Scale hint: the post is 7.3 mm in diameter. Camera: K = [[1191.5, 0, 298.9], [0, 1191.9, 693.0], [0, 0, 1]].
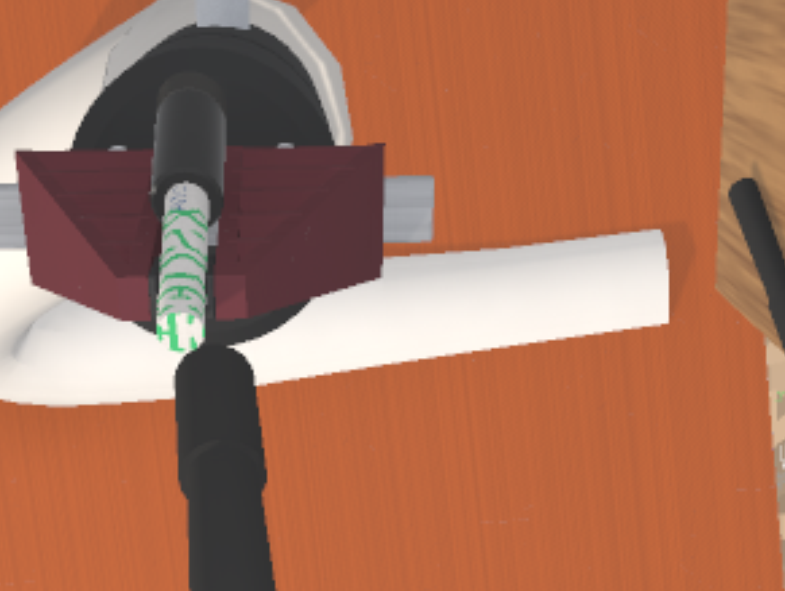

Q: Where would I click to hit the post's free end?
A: (180, 332)
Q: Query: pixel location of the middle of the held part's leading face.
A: (214, 379)
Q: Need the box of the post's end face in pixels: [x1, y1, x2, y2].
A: [156, 312, 204, 351]
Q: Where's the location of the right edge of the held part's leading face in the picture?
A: (254, 380)
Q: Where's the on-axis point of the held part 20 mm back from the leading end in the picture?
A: (221, 457)
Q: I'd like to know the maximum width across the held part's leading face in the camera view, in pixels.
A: 80
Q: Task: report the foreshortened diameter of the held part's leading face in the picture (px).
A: 71
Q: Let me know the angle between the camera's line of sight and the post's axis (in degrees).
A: 39
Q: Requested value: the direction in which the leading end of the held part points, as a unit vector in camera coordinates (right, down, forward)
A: [-0.10, -0.71, 0.70]
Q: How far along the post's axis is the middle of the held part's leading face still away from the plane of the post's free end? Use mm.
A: 11.1 mm
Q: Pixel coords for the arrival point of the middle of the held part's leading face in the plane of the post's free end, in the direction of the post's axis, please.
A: (215, 330)
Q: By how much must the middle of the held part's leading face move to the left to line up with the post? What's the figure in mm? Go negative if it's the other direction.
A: 5.3
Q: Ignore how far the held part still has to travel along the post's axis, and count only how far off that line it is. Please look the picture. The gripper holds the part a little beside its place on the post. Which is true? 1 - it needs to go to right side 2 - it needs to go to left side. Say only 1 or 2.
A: 2
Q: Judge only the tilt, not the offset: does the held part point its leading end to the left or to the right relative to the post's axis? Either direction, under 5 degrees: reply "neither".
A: neither
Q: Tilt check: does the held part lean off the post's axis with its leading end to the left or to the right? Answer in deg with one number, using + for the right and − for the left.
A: -3
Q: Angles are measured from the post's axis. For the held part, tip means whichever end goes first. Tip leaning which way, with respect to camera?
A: Away from the camera.
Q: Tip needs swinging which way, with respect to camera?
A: Toward the camera.
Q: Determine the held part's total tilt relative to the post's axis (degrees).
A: 11
